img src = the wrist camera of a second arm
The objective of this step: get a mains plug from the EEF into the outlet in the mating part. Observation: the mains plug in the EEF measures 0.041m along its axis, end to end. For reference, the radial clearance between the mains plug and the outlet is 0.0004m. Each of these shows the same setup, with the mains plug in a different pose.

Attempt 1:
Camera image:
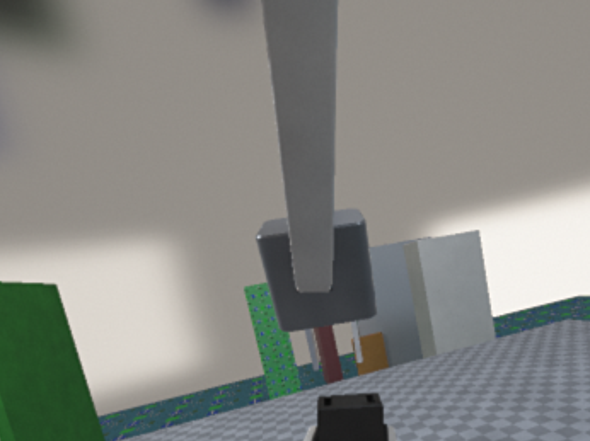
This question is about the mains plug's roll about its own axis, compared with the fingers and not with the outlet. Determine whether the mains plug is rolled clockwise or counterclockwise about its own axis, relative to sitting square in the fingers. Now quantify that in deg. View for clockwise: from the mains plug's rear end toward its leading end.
1° clockwise
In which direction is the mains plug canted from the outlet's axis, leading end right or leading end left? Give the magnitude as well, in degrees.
7° right
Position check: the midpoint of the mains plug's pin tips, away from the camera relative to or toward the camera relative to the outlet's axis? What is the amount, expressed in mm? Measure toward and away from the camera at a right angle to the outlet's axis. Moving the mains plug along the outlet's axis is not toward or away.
0 mm
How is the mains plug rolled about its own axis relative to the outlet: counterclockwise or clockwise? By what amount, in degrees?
0°
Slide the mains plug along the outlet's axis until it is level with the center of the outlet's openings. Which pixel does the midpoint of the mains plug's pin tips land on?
(339, 400)
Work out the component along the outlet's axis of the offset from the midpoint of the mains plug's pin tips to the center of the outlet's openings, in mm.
12

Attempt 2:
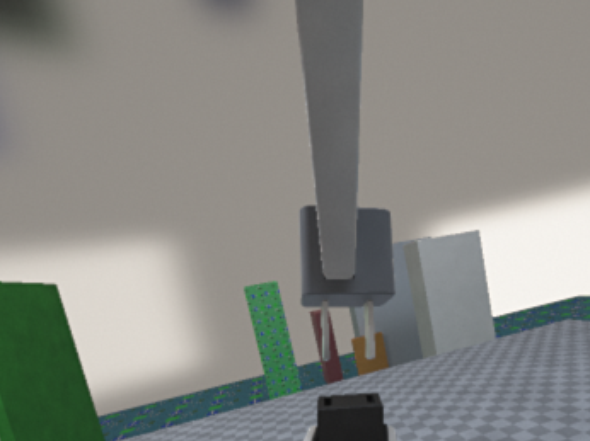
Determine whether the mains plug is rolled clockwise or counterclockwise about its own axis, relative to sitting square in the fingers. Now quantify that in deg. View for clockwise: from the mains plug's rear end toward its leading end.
6° counterclockwise
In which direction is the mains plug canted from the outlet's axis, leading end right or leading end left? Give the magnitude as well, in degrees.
0°
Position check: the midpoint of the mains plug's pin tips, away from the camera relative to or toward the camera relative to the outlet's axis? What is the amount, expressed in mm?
5 mm toward
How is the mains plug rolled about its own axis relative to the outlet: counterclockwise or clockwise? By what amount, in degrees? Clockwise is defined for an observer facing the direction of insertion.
5° counterclockwise
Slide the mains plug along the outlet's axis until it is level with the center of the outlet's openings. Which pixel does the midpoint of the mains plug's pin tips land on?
(350, 405)
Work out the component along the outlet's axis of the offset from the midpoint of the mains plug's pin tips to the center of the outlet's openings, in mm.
14

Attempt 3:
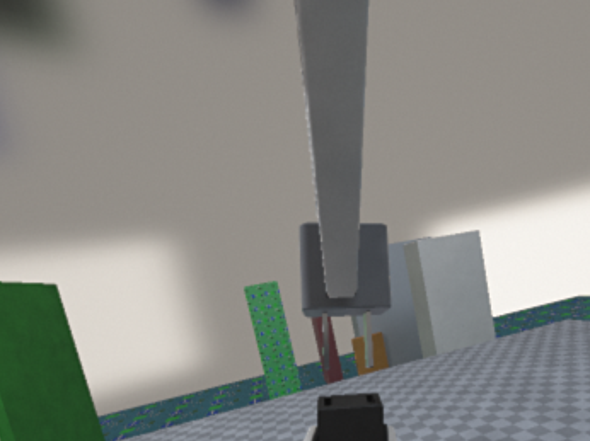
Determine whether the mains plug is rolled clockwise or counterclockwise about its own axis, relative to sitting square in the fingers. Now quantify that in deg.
0°
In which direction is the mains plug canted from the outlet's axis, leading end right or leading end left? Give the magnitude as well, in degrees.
0°
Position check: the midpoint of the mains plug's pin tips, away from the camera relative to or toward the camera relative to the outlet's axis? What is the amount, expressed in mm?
0 mm
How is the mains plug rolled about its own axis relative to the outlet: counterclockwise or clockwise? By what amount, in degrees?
2° counterclockwise
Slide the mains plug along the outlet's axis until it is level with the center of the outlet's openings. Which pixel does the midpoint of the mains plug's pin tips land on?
(349, 399)
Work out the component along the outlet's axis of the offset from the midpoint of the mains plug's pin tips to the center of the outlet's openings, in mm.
10

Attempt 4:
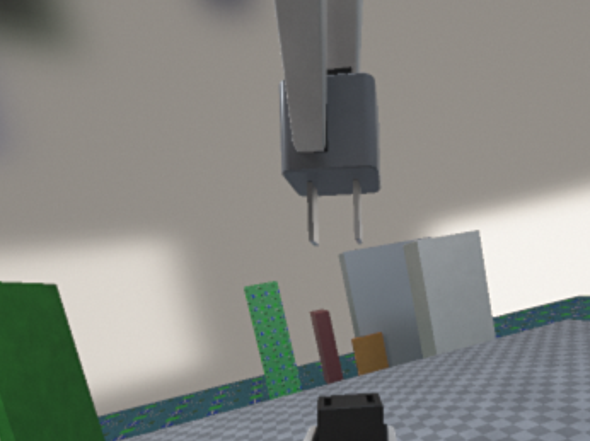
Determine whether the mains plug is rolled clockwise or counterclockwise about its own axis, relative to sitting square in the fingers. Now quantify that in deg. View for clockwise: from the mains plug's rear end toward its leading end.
9° counterclockwise
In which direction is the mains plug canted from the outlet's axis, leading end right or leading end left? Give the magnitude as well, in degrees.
0°
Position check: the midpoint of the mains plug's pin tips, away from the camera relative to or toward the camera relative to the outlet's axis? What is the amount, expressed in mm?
0 mm
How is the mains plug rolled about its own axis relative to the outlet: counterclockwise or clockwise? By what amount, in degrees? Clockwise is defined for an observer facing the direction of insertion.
11° clockwise
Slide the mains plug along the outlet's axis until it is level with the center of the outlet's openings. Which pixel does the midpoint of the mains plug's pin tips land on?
(342, 400)
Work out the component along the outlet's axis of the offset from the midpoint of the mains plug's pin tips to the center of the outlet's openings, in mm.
46

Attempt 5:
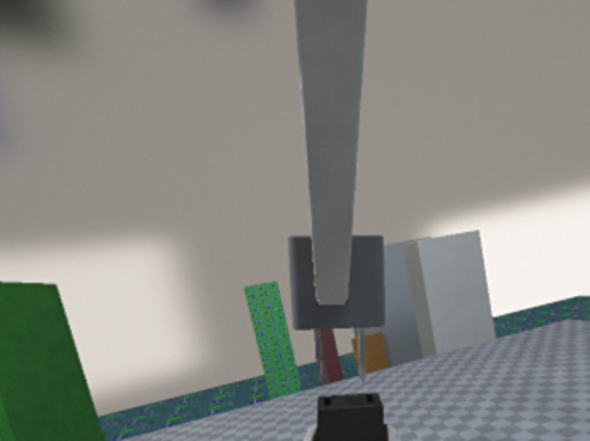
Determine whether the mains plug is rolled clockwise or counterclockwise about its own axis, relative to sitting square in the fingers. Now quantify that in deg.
0°
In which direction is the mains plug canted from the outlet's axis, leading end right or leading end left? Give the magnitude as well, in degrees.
0°
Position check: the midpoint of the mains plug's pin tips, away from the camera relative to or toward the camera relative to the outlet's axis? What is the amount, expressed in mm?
1 mm away
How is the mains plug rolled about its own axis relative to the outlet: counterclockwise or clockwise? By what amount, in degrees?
0°
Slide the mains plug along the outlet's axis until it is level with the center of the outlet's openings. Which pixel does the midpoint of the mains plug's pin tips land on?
(342, 399)
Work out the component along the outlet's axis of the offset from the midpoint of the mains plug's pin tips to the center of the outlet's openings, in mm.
6

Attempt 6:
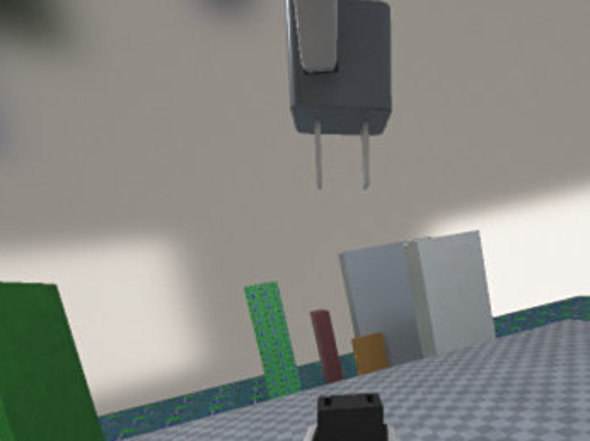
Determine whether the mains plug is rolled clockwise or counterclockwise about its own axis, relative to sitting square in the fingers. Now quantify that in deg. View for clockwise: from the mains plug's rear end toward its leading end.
14° counterclockwise
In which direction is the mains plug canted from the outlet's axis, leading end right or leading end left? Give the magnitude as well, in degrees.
0°
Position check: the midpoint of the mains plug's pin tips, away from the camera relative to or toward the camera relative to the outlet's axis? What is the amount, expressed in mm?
0 mm
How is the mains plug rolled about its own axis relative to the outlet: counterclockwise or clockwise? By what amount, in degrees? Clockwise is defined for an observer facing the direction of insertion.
0°
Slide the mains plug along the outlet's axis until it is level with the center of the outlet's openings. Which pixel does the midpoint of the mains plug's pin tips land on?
(350, 399)
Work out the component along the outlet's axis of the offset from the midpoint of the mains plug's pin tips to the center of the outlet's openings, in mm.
61

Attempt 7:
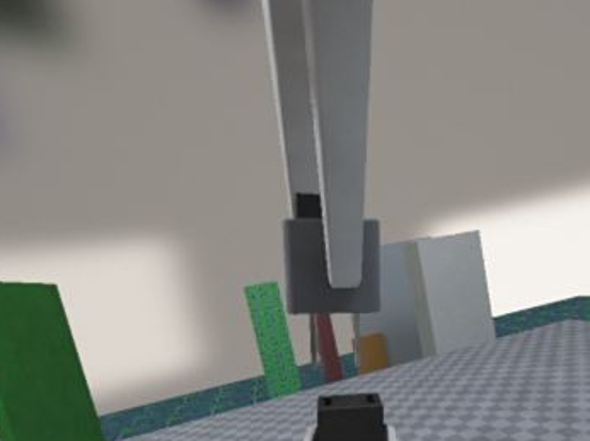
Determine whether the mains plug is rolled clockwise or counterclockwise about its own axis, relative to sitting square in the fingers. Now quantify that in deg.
22° clockwise
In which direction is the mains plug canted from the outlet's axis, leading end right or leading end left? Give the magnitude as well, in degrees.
1° left
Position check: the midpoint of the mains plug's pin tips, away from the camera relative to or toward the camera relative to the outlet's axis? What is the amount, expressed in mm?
0 mm
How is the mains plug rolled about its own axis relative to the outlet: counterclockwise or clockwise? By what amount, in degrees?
2° clockwise
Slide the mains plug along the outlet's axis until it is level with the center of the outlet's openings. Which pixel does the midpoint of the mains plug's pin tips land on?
(337, 400)
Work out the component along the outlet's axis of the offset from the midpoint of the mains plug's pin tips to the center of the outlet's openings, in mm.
11

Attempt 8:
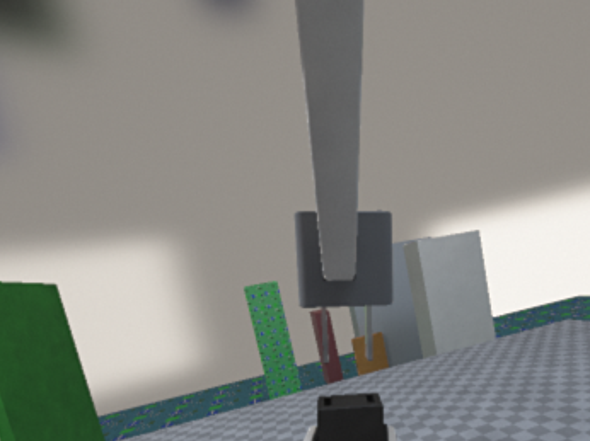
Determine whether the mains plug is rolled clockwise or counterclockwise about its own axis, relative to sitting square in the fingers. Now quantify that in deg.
0°
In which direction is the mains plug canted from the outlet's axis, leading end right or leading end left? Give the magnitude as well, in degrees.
0°
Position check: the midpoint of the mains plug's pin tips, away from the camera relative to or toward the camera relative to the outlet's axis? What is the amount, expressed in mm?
0 mm
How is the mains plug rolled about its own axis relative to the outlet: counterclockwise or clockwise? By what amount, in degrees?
0°
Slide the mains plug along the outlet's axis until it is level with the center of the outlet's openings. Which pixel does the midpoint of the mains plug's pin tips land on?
(349, 400)
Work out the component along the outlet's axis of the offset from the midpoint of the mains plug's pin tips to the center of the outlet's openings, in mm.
12
